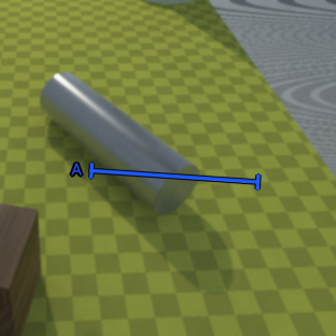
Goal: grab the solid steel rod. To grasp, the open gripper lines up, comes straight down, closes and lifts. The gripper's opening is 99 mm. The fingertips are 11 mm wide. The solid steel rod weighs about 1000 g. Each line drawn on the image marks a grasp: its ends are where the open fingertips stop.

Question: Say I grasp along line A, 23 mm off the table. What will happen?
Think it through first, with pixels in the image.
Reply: Open fingertips: (91, 170) and (257, 182)
Way in: clear.
The fingers overlap it by 13 mm from their tips.
They meet a corner or a slope.
That's too steep for friction to hold.
Answer: It slips out as the fingers close.
